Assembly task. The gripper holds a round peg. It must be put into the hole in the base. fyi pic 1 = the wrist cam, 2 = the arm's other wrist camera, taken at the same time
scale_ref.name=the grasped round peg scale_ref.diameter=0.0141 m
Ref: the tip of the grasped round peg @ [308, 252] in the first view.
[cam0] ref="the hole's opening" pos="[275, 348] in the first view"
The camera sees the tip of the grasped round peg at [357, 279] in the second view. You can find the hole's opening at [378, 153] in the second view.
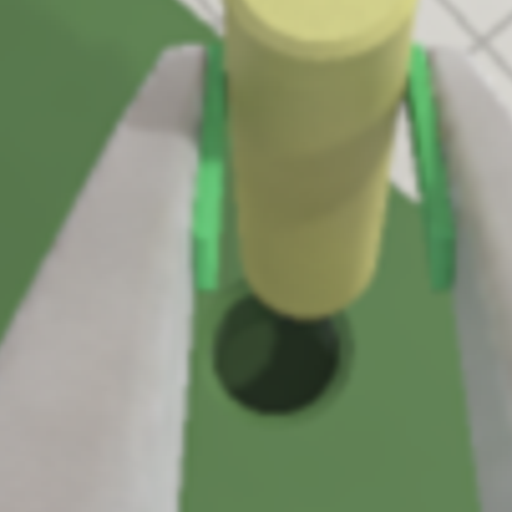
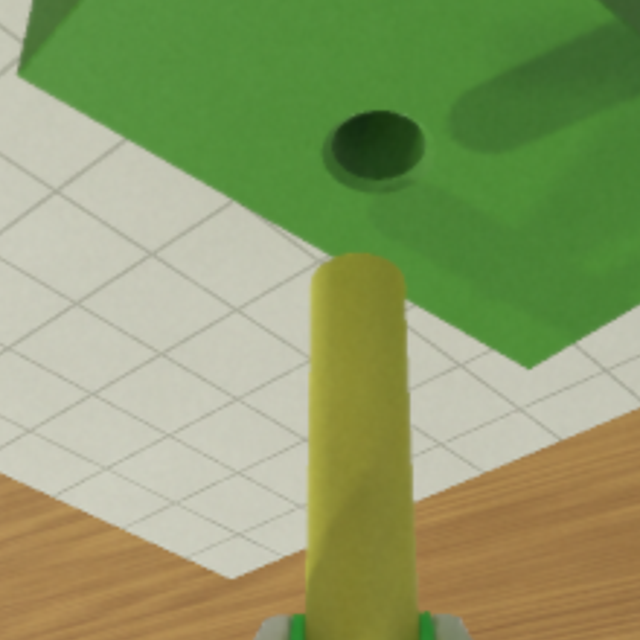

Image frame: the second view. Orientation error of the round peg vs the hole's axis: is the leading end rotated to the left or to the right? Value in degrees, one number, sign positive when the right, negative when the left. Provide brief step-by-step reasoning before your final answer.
Leading end at [357, 279]
50 mm back along its center line: [361, 583]
If it were straight, that would be at [361, 583]
The difference has a component of 0.0 px to the right
At about 7.9 px/mm, that's 0.0 / 7.9 = 0.0 mm
Its back end leans asin(0.0 / 50) = 0° that way
Final answer: 0

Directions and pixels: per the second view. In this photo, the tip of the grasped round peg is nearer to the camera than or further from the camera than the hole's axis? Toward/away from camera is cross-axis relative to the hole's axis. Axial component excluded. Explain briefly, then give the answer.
Leading end at [357, 279], hole at [378, 153]
Gap along the axis ≈ 20.3 mm
Pushed straight in, it lands at [356, 181]
Its miss has a component of 27.5 px further from the camera
Scale that way ≈ 4.61 px/mm
Offset = 27.5 / 4.61 = 6.0 mm
Final answer: Further

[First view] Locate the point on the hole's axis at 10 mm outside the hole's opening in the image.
[275, 329]

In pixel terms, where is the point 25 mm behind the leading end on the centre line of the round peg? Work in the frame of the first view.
[311, 187]

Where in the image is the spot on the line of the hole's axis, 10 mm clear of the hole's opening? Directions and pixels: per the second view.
[380, 200]

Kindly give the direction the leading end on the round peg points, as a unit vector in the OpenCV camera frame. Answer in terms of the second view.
[-0.01, -0.83, 0.56]

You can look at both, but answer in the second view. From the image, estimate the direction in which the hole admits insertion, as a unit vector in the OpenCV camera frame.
[-0.01, -0.83, 0.56]

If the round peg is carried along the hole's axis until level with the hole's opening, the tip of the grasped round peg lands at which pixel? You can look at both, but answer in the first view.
[306, 295]

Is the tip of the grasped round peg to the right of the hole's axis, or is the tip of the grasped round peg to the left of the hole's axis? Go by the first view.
Right

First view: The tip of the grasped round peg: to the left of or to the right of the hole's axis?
Right
